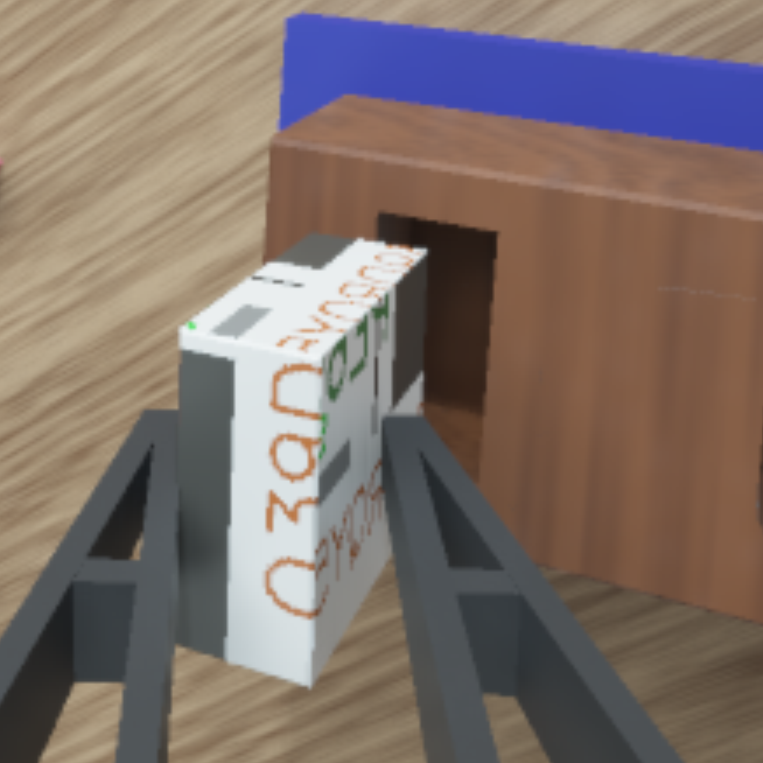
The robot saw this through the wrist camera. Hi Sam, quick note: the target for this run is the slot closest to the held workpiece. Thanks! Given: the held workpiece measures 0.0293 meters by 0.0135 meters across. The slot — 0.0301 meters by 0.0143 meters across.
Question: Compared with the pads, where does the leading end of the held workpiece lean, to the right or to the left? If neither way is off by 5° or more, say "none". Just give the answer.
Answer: Right
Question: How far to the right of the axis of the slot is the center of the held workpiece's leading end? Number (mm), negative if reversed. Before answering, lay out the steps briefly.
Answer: Leading end at (364, 368), slot at (427, 346)
Gap along the axis ≈ 9.3 mm
Pushed straight in, it lands at (385, 341)
Its miss has a component of 42.7 px to the left
Scale that way ≈ 8.38 px/mm
Offset = 42.7 / 8.38 = 5.1 mm
So: -5.1
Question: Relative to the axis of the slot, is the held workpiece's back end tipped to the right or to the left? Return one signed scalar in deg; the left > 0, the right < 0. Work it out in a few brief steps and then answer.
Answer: Leading end at (364, 368)
30 mm back along its center line: (267, 478)
If it were straight, that would be at (278, 482)
The difference has a component of 11.7 px to the left
At about 10.45 px/mm, that's 11.7 / 10.45 = 1.1 mm
Its back end leans asin(1.1 / 30) = 2° that way, so its leading end points to the right
So: 2
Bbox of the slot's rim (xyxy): [359, 210, 498, 484]
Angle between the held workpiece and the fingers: 24°
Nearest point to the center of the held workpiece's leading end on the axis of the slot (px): (409, 373)
